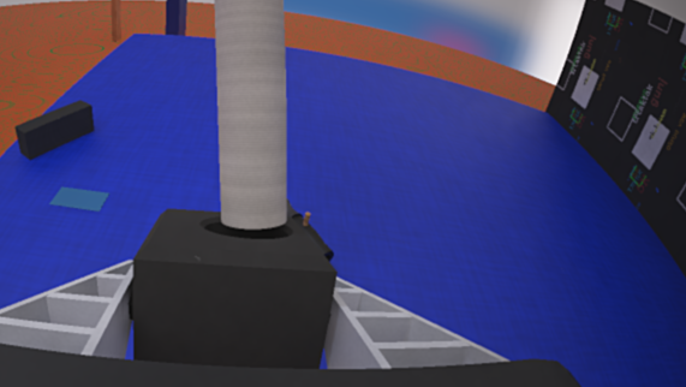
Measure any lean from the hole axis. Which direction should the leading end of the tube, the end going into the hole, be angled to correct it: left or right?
left
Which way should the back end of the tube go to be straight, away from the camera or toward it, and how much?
Away from the camera, 3 degrees.
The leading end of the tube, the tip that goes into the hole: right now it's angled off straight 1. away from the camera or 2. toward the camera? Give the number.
1
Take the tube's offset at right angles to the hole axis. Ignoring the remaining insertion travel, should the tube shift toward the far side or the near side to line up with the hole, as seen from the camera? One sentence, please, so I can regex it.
It should shift toward the near side.
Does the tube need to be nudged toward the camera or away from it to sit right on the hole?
Toward it
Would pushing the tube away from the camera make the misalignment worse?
Yes
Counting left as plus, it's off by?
-1.7 mm
